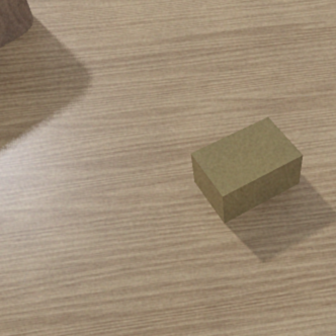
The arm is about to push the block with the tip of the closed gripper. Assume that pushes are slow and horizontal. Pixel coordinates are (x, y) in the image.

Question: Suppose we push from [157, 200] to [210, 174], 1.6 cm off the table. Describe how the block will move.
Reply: It slides along with almost no turn.
